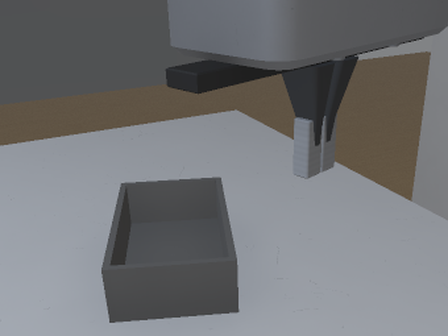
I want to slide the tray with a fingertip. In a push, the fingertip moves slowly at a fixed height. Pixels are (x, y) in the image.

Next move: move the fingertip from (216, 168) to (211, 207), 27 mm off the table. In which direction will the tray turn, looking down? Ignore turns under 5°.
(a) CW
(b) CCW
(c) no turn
a
